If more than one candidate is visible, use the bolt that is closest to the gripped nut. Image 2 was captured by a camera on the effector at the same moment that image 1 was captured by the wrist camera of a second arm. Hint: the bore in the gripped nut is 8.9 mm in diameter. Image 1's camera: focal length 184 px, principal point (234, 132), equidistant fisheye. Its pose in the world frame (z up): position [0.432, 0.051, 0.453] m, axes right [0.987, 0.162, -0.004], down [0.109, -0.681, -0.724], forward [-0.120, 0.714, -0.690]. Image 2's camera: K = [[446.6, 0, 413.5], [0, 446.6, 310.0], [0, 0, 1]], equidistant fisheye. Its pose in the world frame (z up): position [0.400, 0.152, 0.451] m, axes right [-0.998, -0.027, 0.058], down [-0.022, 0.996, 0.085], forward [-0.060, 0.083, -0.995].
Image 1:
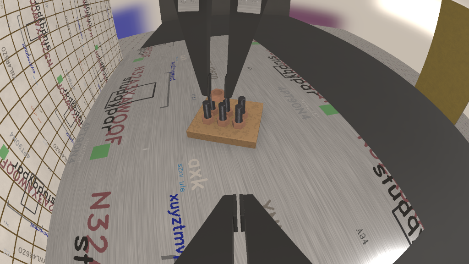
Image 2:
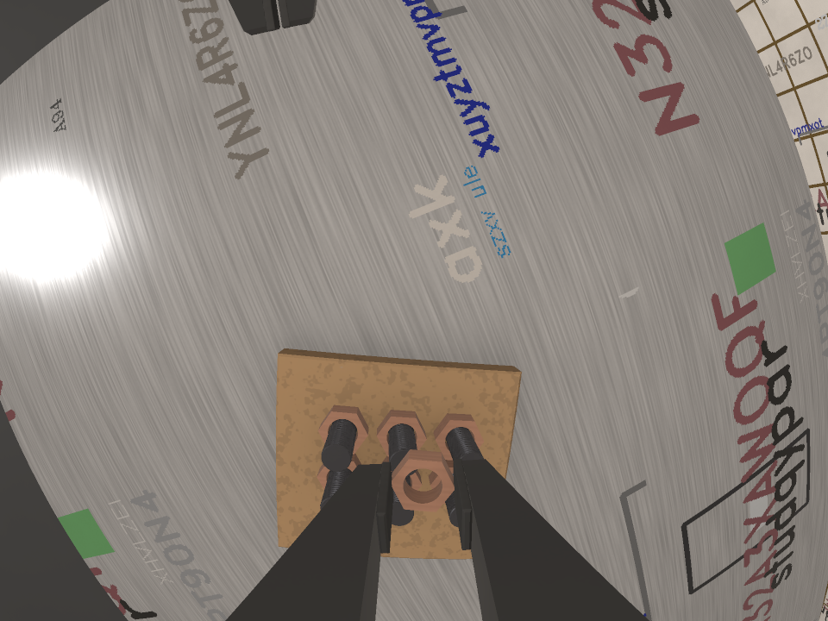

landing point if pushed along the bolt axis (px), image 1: (217, 103)
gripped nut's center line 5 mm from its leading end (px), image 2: (422, 483)
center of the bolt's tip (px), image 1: (222, 103)
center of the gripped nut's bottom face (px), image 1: (217, 98)
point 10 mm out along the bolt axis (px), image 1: (221, 95)
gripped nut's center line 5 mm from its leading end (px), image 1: (217, 93)
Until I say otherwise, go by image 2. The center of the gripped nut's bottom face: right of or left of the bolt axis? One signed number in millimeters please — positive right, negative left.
4.3
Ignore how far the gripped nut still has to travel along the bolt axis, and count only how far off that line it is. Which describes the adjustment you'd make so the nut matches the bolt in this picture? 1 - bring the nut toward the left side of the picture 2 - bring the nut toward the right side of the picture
1
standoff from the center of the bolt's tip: 6.8 mm
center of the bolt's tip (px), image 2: (404, 463)
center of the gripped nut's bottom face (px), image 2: (423, 474)
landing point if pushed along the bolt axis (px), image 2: (421, 463)
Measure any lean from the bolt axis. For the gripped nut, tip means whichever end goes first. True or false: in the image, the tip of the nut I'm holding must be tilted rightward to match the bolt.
False
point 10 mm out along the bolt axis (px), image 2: (405, 481)
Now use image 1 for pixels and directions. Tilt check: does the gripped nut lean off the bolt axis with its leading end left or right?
left
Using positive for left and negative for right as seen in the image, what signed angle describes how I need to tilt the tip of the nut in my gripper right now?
-5°
